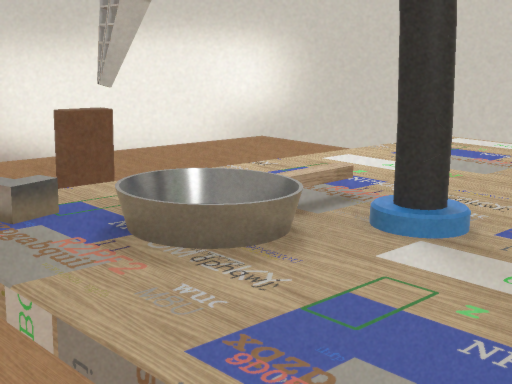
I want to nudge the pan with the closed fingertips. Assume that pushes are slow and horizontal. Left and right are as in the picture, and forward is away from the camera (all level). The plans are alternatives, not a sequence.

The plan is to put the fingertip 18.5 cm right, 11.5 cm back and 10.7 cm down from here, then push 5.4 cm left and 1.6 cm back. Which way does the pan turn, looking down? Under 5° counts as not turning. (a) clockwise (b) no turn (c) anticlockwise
a

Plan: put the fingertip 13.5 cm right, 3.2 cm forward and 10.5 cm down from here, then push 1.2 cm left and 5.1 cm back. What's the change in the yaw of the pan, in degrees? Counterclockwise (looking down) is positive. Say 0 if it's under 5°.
0

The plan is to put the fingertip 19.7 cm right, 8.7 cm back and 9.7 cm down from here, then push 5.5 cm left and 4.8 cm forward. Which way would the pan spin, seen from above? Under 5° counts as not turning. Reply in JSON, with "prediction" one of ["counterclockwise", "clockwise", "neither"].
{"prediction": "counterclockwise"}

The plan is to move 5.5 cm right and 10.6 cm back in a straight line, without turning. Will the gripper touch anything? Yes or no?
No

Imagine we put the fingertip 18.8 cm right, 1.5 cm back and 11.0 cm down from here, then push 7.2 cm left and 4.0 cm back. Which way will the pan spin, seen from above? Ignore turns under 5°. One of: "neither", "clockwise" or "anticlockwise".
neither
